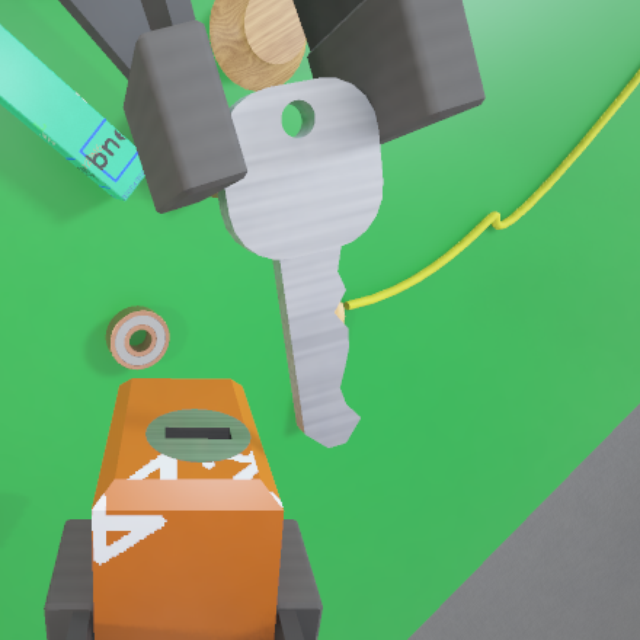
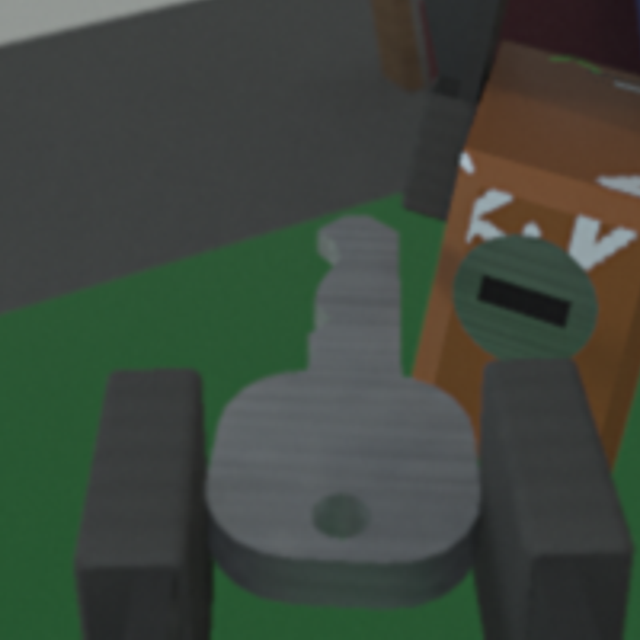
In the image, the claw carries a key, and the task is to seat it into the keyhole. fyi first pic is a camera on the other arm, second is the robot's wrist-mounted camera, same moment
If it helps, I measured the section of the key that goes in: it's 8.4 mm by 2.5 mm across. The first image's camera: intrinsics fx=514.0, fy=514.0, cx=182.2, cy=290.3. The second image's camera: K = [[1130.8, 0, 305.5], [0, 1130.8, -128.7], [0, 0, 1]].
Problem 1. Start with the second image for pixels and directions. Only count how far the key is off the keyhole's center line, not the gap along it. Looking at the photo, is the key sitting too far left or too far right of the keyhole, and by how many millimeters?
Too far left, 18.0 mm
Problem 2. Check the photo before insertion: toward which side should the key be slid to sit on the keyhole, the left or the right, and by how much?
The right, 18.0 mm
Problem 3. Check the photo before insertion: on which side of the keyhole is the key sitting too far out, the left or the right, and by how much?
The left, 18.0 mm
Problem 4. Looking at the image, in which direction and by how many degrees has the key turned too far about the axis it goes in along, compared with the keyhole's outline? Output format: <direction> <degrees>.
counterclockwise 10
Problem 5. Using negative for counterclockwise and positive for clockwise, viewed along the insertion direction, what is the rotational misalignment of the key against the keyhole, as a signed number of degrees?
-10°
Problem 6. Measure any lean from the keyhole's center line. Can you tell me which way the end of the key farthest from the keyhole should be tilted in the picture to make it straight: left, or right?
Left
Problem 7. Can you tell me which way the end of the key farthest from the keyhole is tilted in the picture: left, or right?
Right
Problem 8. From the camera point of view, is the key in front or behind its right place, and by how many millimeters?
In front, 0.9 mm
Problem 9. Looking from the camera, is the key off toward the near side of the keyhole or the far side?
Near side
